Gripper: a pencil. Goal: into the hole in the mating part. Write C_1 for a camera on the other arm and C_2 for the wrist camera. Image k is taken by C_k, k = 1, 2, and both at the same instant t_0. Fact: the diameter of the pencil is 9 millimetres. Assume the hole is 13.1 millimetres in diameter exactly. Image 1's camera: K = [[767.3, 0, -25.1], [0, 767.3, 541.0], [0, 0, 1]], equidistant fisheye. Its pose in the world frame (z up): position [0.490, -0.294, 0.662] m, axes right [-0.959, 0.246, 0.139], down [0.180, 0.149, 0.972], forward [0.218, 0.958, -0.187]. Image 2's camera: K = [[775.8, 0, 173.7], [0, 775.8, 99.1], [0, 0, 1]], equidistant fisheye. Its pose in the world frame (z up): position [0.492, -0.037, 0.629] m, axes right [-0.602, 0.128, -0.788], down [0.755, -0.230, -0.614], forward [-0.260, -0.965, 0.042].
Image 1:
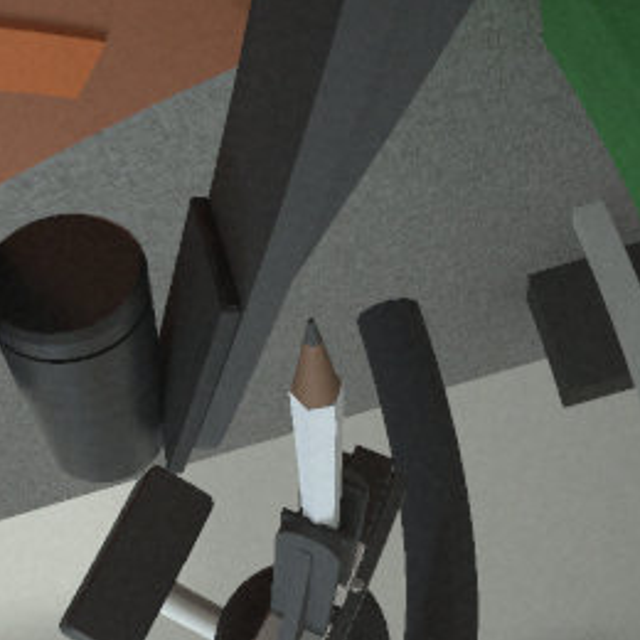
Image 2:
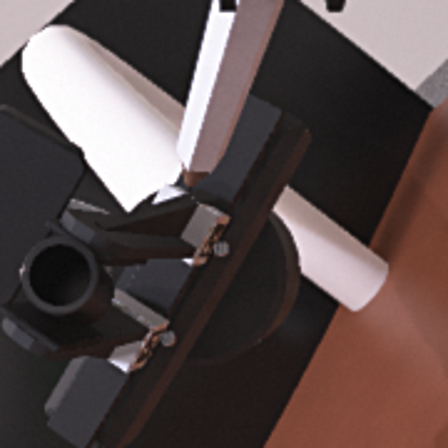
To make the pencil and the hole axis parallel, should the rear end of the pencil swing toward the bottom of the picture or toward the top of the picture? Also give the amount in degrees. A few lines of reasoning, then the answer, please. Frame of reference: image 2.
Leading end at [188, 188]
50 mm back along its center line: [225, 74]
If it were straight, that would be at [184, 105]
The difference has a component of 31.9 px toward the top of the picture
At about 6.2 px/mm, that's 31.9 / 6.2 = 5.1 mm
Its rear end leans asin(5.1 / 50) = 6° that way, so its leading end points toward the bottom of the picture
Answer: Down, 6 degrees
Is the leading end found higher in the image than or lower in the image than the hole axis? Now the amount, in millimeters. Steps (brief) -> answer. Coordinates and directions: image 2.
Leading end at [188, 188], hole at [59, 275]
Gap along the axis ≈ 0.2 mm
Pushed straight in, it lands at [188, 188]
Its miss has a component of 87.0 px toward the top of the picture
Scale that way ≈ 4.71 px/mm
Offset = 87.0 / 4.71 = 18.5 mm
Answer: Higher, 18.5 mm
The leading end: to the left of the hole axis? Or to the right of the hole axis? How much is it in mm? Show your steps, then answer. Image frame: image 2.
Leading end at [188, 188], hole at [59, 275]
Gap along the axis ≈ 0.2 mm
Pushed straight in, it lands at [188, 188]
Its miss has a component of 127.8 px right
Scale that way ≈ 4.8 px/mm
Offset = 127.8 / 4.8 = 26.6 mm
Answer: Right, 26.6 mm
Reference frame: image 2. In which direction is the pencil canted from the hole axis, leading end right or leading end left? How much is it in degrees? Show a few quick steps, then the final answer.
Leading end at [188, 188]
50 mm back along its center line: [225, 74]
If it were straight, that would be at [184, 105]
The difference has a component of 41.3 px right
At about 6.67 px/mm, that's 41.3 / 6.67 = 6.2 mm
Its rear end leans asin(6.2 / 50) = 7° that way, so its leading end points left
Answer: Left, 7 degrees
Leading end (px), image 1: [311, 320]
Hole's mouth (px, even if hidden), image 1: [104, 425]
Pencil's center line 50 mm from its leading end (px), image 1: [319, 458]
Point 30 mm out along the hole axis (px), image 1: [127, 513]
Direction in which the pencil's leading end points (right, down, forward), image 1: [-0.42, -0.27, -0.86]
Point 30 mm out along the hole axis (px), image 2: [29, 250]
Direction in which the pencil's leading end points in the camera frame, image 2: [-0.10, 0.45, 0.89]
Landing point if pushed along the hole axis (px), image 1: [311, 319]
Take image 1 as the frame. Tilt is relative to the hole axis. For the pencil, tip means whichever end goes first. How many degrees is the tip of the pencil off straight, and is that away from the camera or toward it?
4°, toward the camera
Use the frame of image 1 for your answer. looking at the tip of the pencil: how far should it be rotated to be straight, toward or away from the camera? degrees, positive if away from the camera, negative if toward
+4°
